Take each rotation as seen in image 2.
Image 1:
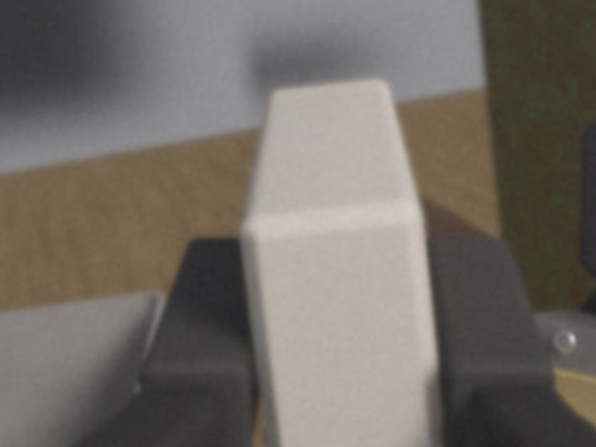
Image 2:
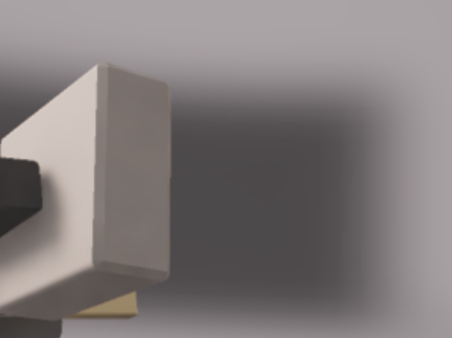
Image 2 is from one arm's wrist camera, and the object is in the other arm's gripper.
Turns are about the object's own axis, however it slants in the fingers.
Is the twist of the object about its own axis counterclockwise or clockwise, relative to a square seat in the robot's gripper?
Clockwise
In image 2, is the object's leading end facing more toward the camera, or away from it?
Toward
